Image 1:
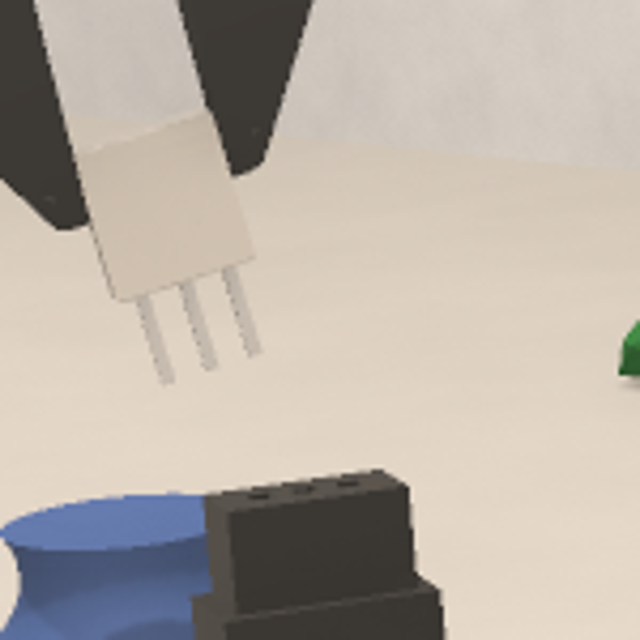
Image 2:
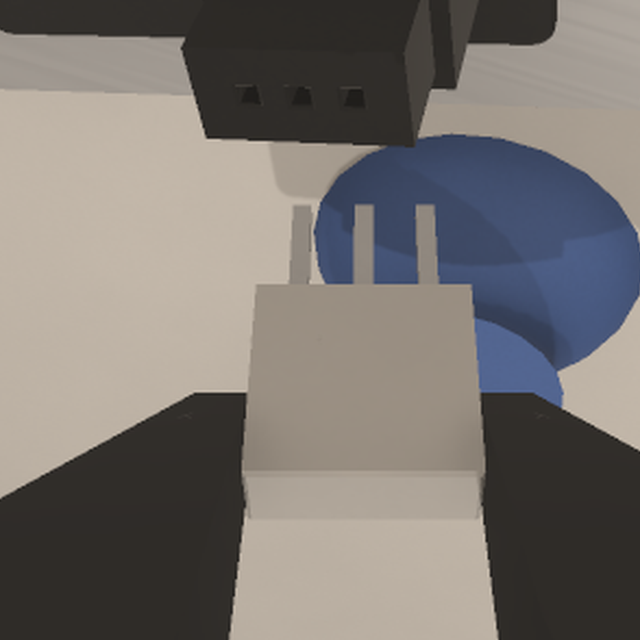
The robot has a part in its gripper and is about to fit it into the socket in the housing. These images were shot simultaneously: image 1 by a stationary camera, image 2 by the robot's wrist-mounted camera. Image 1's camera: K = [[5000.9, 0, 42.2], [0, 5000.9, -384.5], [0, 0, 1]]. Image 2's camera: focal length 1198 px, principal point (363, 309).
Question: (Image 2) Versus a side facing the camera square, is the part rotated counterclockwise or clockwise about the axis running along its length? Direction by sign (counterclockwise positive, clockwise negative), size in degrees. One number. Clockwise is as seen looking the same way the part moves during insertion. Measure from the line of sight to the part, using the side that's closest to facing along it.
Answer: 0
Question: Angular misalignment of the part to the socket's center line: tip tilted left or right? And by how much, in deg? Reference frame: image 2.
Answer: 12° left
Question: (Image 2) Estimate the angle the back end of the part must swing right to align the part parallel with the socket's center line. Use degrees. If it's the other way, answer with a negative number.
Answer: -12
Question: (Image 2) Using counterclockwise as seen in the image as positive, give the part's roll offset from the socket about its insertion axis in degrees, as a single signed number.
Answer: -7
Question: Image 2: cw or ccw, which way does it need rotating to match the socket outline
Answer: ccw
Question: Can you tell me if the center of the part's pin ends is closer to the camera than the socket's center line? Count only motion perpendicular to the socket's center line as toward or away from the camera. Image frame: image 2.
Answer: Yes
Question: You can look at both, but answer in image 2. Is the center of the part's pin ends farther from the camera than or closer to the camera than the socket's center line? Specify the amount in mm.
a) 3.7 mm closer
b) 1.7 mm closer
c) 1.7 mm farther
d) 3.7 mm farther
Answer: a
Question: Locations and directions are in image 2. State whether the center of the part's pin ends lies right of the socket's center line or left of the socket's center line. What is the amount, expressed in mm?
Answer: 8.6 mm right
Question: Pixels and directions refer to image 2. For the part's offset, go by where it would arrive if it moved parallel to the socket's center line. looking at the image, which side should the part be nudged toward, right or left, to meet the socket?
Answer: left
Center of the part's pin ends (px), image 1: (212, 368)
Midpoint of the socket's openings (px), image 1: (305, 490)
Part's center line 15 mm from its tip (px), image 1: (172, 240)
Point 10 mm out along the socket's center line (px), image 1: (296, 401)
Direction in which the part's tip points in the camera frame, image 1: [0.30, 0.95, 0.04]
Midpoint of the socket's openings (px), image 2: (299, 98)
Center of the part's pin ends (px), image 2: (363, 211)
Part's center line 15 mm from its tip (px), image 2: (363, 351)
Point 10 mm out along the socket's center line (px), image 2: (272, 168)
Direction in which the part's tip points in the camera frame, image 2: [0.00, -0.76, 0.65]
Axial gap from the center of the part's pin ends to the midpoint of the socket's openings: 14.9 mm
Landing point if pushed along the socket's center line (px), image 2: (397, 100)
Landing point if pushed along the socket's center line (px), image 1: (225, 501)
